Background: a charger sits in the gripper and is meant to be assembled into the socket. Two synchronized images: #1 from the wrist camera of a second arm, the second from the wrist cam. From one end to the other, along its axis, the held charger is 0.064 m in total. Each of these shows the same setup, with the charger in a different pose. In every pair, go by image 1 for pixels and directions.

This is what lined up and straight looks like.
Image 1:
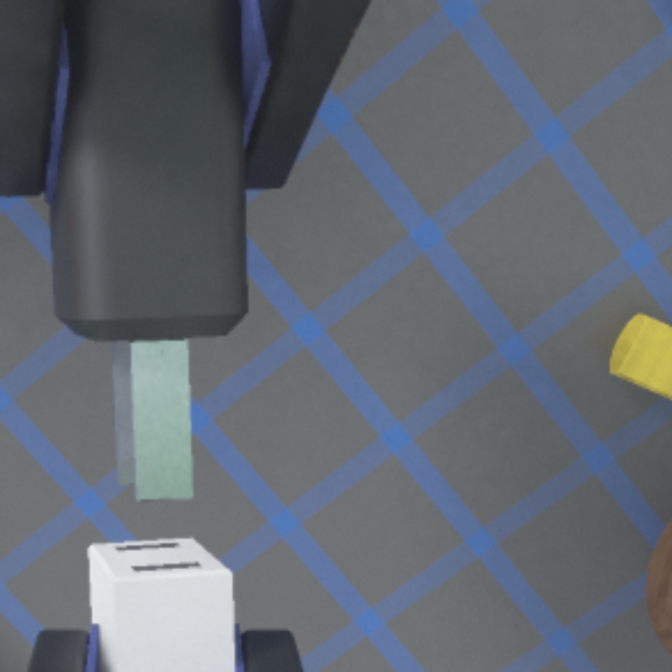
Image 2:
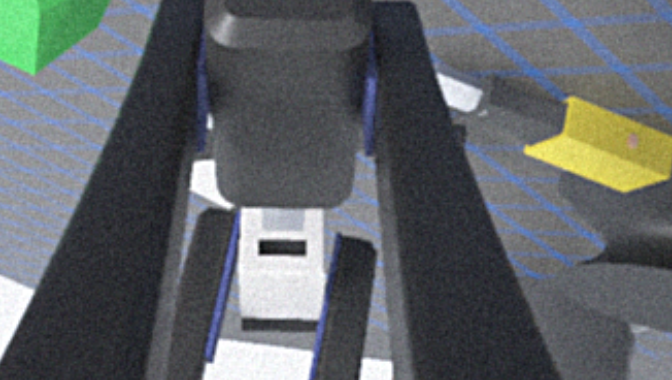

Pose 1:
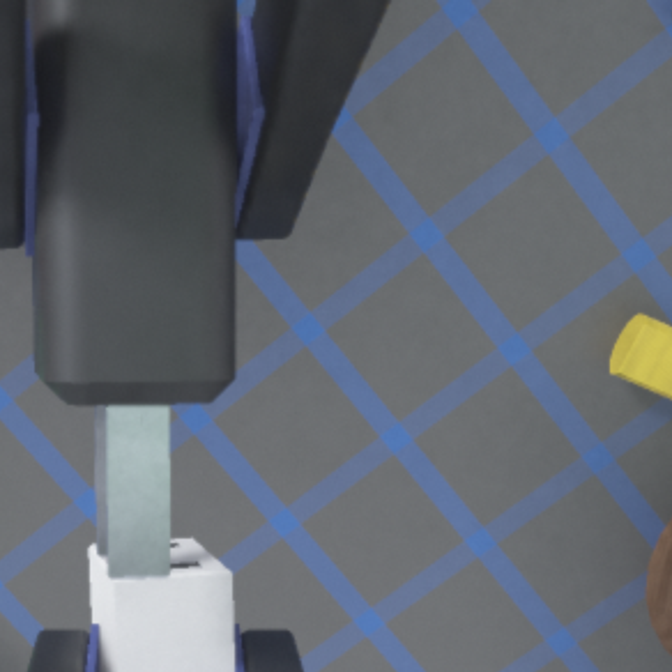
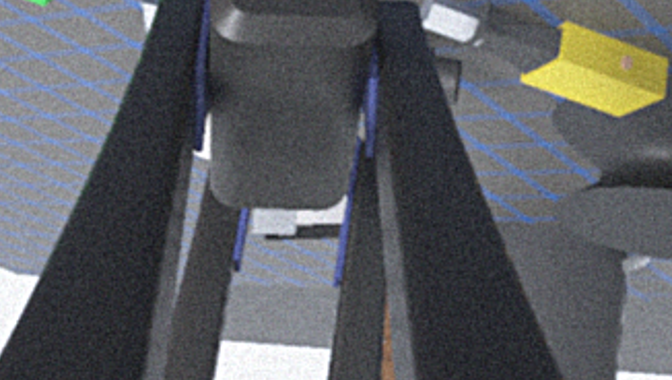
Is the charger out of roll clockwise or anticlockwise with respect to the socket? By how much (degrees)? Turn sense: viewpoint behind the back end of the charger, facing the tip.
3° clockwise
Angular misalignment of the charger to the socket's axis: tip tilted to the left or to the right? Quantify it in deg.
2° left
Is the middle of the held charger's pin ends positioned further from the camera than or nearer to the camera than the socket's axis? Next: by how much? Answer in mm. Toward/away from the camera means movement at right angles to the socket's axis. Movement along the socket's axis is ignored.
15 mm nearer
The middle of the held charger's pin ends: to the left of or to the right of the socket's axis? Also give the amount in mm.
3 mm left
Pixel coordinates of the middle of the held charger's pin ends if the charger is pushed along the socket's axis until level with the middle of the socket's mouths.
(132, 584)

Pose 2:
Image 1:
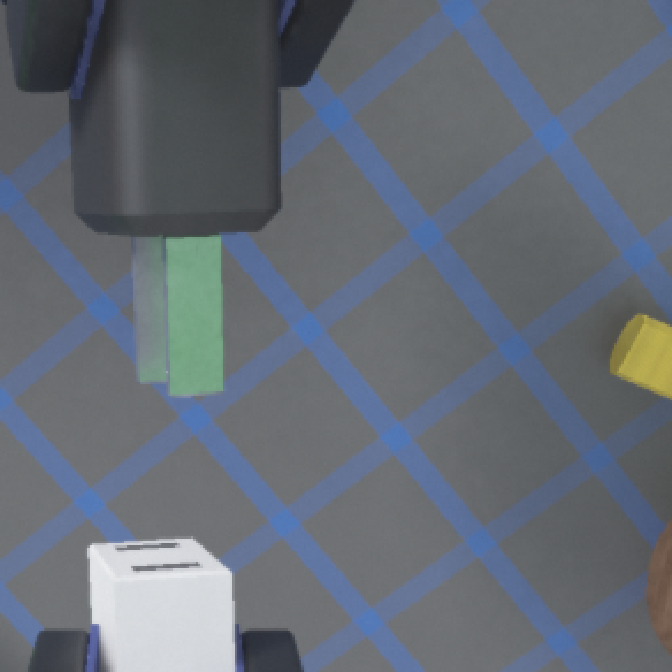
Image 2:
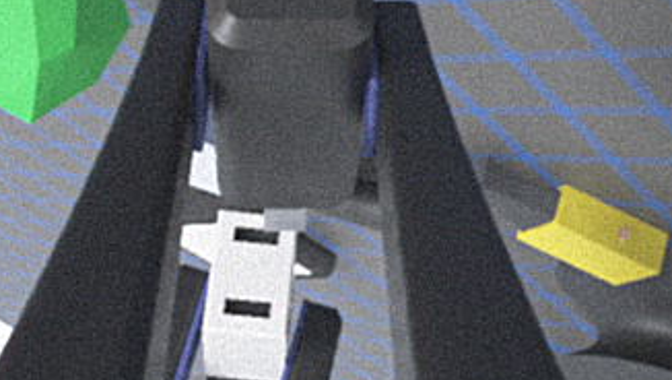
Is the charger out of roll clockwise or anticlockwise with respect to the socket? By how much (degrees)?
6° anticlockwise
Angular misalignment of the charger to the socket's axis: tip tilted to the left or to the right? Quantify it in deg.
0°
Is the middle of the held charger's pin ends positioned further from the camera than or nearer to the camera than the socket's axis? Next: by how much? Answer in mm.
6 mm further
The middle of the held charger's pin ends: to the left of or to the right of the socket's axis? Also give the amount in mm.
3 mm right
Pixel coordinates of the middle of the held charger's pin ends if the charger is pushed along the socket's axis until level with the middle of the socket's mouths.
(184, 545)

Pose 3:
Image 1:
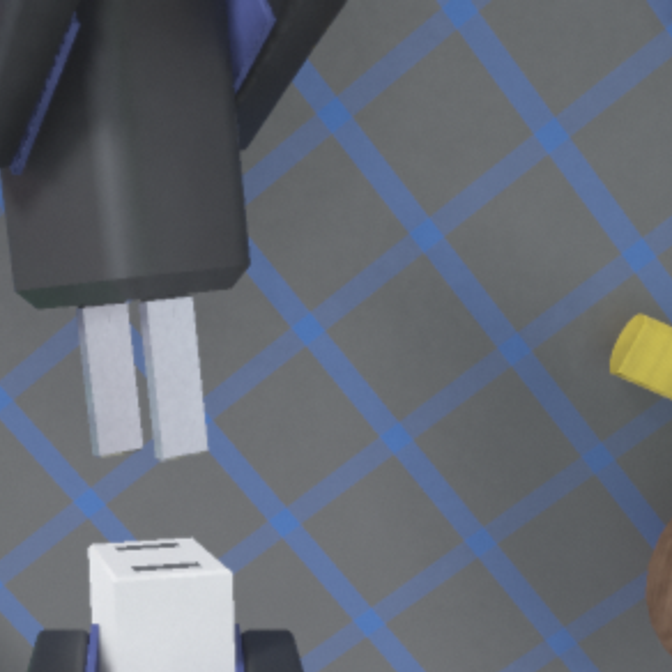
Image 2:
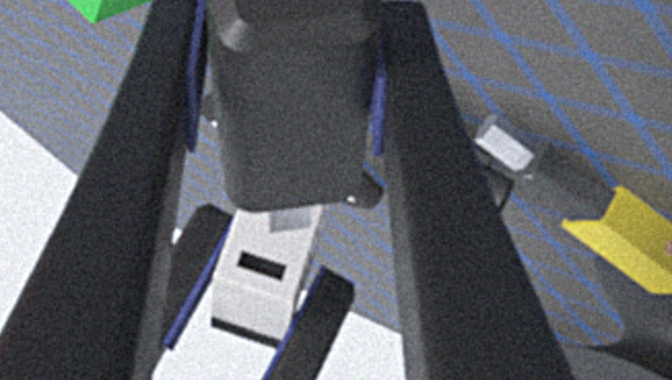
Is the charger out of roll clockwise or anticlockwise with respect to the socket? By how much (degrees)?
26° anticlockwise
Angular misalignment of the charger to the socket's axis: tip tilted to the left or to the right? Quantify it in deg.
4° right
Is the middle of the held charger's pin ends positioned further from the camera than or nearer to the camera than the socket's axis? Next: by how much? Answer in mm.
2 mm further
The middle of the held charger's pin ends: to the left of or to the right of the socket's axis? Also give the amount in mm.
0 mm
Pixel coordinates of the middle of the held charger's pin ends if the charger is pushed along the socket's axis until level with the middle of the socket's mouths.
(153, 553)

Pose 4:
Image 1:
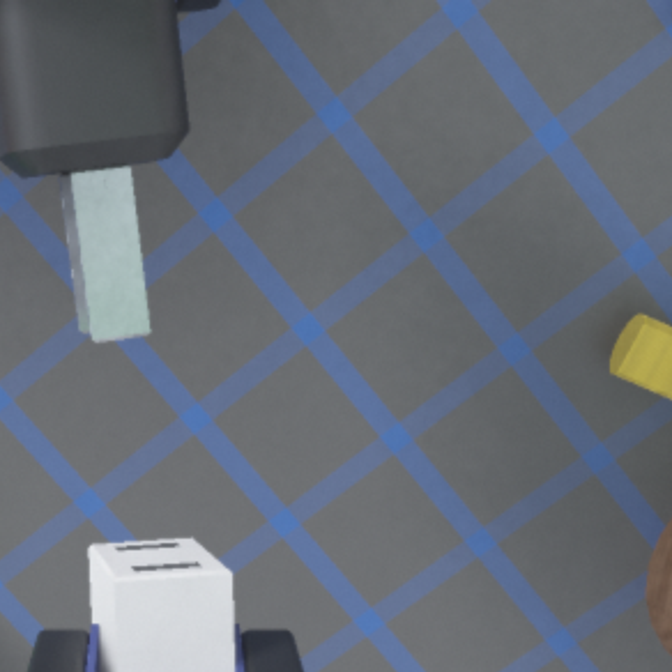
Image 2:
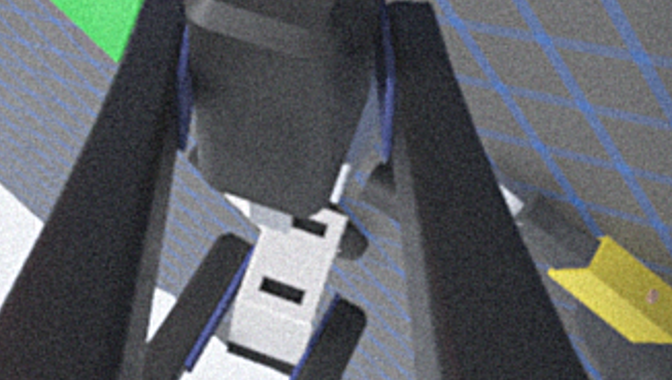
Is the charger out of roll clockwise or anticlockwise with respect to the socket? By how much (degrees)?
1° clockwise
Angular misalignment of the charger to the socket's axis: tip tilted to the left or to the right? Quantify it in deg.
5° right
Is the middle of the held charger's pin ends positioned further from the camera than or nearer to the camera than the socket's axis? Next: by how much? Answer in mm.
2 mm nearer
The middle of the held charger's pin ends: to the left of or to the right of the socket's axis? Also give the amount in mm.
4 mm left
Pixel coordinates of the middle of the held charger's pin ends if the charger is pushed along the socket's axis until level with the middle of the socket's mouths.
(123, 561)

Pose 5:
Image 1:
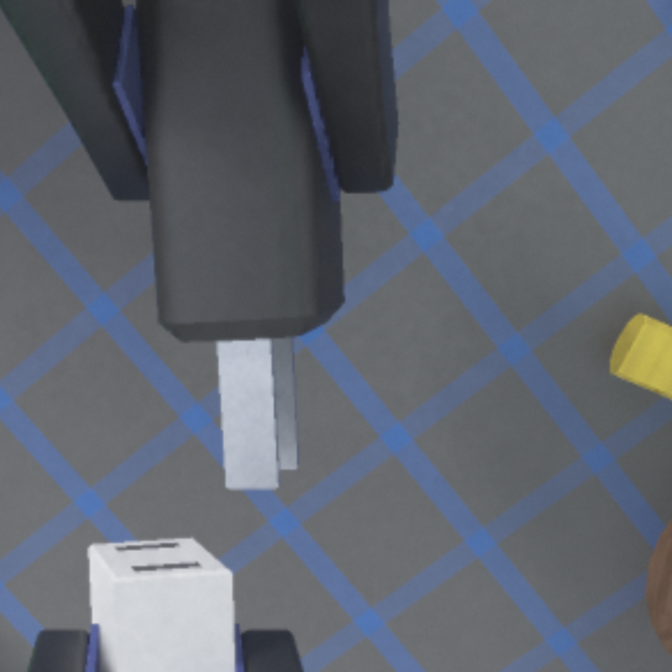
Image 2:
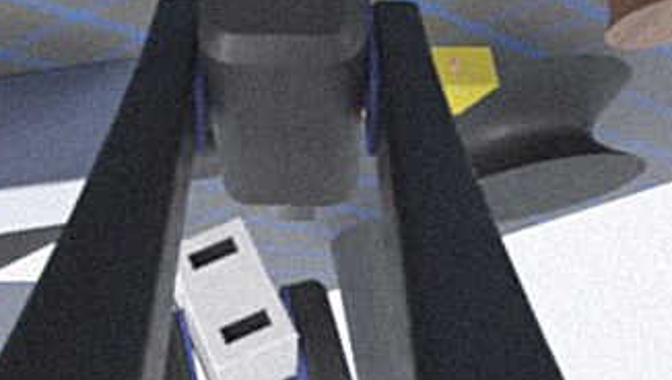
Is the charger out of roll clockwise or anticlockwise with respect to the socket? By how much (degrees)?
26° clockwise
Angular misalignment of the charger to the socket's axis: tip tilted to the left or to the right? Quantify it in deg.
2° right
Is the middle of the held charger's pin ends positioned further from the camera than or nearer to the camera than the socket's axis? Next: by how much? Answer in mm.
13 mm further
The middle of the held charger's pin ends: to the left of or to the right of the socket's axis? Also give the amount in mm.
13 mm right
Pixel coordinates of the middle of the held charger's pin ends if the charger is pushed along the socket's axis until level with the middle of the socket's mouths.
(265, 533)
